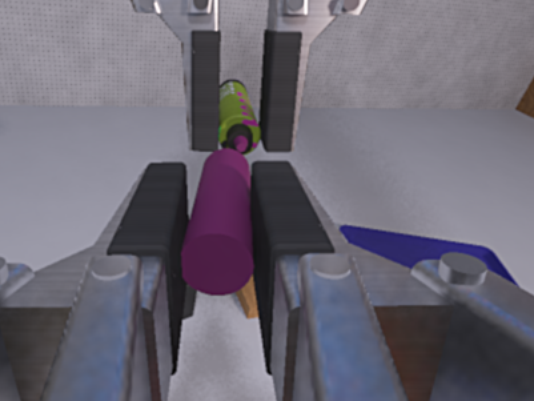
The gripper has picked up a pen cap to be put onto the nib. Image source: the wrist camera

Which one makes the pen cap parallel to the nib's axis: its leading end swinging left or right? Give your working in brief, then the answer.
Leading end at (226, 170)
30 mm back along its center line: (220, 220)
If it were straight, that would be at (229, 220)
The difference has a component of 8.2 px left
At about 4.52 px/mm, that's 8.2 / 4.52 = 1.8 mm
Its rear end leans asin(1.8 / 30) = 3° that way, so its leading end points right
Final answer: Left
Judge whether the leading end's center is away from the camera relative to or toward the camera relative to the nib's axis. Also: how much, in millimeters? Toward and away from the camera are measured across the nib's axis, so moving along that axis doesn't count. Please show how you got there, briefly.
Leading end at (226, 170), nib at (241, 147)
Gap along the axis ≈ 16.1 mm
Pushed straight on, it lands at (225, 152)
Its miss has a component of 2.8 px away from the camera
Scale that way ≈ 2.94 px/mm
Offset = 2.8 / 2.94 = 1.0 mm
Final answer: Away, 1.0 mm
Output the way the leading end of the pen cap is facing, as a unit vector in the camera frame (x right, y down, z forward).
[0.08, -0.41, 0.91]
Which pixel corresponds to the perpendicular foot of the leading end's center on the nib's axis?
(244, 165)
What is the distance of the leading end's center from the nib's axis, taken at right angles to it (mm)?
5.5 mm
